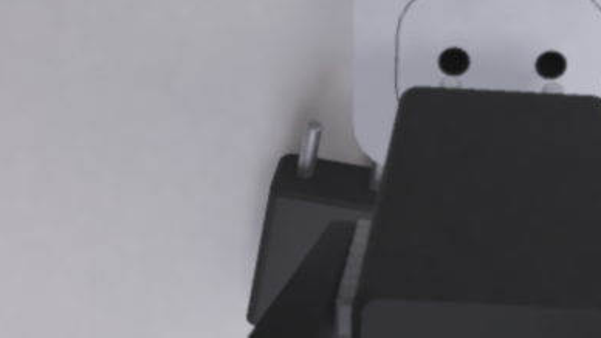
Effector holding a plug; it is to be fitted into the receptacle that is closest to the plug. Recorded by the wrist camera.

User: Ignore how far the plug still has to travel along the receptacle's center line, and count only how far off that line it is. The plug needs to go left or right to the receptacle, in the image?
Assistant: Right

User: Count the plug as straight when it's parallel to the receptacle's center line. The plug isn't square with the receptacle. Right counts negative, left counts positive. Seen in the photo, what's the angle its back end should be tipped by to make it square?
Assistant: -2°

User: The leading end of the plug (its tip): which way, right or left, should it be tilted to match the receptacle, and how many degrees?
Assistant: Left, 2°

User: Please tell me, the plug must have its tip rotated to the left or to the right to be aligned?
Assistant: To the left.

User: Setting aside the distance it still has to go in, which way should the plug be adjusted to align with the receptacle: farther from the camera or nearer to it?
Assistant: Nearer

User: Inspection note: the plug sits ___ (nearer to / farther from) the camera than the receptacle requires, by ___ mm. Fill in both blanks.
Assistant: Farther from, 0.7 mm
